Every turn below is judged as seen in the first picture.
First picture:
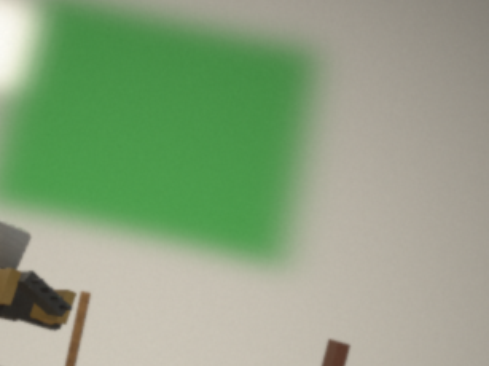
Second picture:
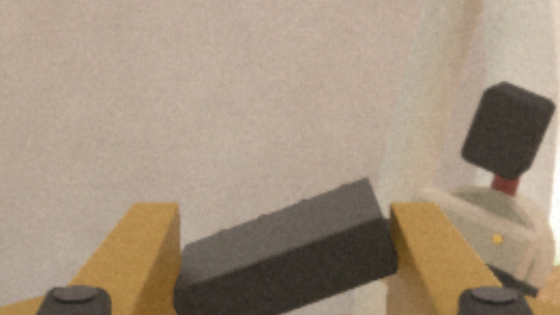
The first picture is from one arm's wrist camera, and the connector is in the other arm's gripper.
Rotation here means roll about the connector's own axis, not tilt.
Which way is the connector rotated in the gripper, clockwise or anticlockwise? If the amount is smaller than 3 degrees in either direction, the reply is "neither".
Clockwise

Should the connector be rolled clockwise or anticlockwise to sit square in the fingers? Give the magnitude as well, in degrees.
Anticlockwise, 21.1 degrees
